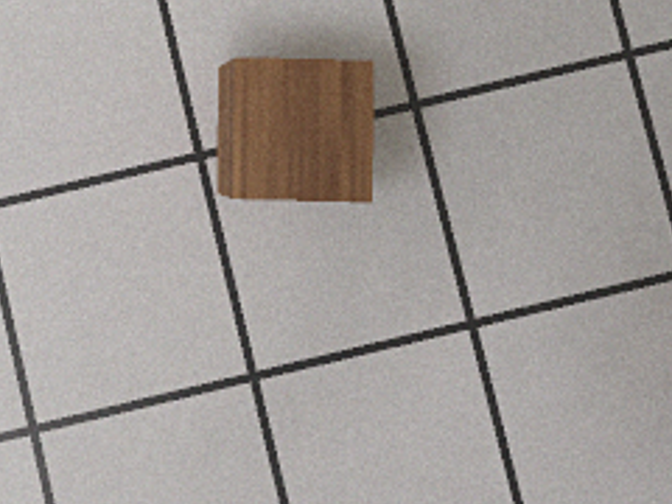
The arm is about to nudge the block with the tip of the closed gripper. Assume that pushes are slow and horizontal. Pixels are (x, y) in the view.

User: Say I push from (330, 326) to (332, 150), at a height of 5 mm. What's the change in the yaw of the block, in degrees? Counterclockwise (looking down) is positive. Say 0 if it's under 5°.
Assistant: 43
